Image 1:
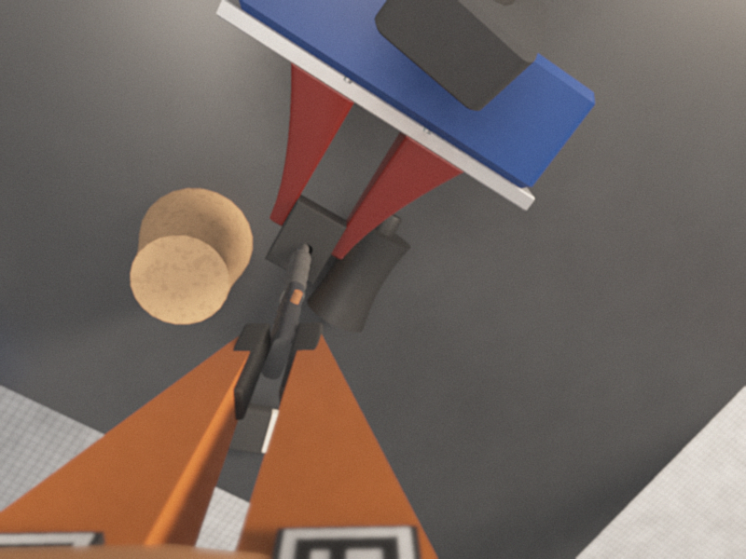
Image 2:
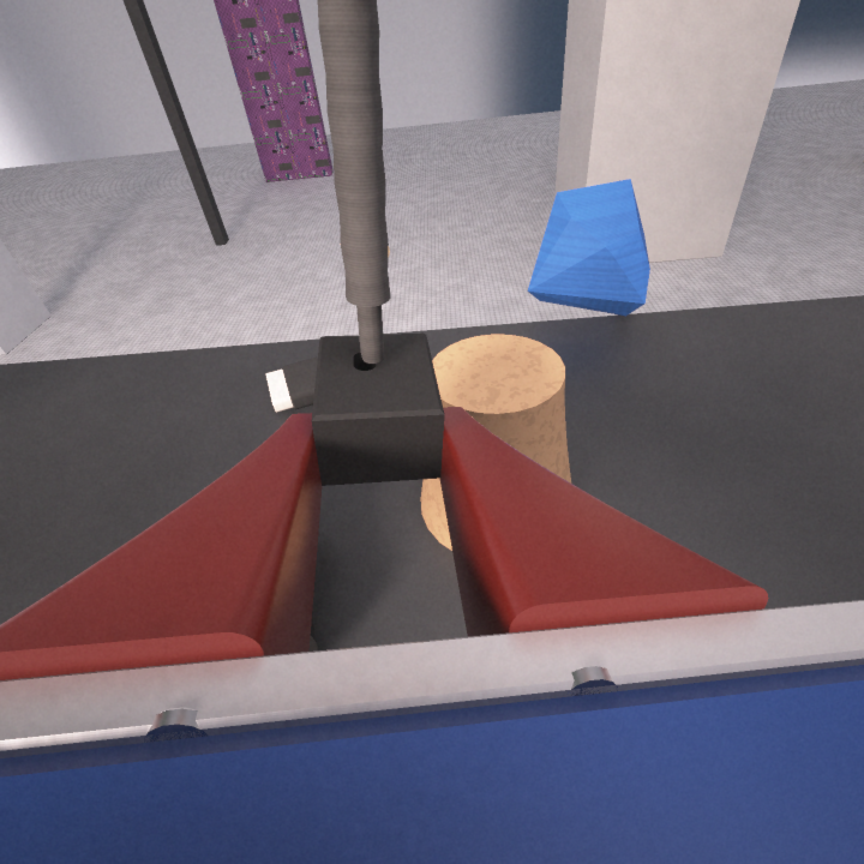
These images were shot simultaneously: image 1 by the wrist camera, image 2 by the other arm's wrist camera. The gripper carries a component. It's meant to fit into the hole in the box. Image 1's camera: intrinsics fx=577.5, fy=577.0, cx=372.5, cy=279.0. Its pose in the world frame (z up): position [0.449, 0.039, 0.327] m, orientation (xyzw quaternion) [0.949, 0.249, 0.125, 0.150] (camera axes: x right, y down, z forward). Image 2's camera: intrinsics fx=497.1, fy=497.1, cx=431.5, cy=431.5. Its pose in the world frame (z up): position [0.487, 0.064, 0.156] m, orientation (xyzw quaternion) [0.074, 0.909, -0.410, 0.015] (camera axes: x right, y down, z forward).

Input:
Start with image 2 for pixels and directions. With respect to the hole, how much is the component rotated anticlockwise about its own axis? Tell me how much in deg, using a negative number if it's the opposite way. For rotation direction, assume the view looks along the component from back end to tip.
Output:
6

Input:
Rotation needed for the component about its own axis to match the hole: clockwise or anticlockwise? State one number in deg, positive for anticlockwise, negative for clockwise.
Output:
-6

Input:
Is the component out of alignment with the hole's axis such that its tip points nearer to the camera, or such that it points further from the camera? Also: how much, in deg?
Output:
2° nearer

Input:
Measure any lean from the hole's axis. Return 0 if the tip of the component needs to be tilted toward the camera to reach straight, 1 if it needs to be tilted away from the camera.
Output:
1

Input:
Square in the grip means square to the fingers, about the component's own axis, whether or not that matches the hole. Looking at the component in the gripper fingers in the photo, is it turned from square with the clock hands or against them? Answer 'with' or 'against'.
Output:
with

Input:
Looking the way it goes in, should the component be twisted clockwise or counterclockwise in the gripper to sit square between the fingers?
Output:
It should be twisted counterclockwise in the gripper.

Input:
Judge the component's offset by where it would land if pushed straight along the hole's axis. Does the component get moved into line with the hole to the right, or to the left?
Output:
left

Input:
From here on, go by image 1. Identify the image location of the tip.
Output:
(302, 251)

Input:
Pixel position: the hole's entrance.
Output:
(305, 252)

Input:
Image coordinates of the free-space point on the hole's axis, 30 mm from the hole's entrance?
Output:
(300, 274)

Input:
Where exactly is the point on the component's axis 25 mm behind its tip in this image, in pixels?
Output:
(297, 271)

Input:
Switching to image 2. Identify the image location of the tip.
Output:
(372, 355)

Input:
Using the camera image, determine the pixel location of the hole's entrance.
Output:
(364, 361)

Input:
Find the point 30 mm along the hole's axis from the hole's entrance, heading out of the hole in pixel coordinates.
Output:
(354, 192)

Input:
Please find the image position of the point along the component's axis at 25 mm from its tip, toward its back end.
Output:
(362, 216)

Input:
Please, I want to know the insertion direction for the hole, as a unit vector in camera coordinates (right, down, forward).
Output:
[-0.03, 0.77, 0.64]

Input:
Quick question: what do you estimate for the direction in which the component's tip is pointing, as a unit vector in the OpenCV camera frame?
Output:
[-0.01, 0.79, 0.62]

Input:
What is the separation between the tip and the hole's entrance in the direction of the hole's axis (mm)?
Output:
1.3

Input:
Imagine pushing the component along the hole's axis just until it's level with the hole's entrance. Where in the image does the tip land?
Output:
(372, 360)

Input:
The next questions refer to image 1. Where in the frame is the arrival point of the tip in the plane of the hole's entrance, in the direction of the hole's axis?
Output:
(302, 250)

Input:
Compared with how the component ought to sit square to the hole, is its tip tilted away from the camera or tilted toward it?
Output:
Toward it
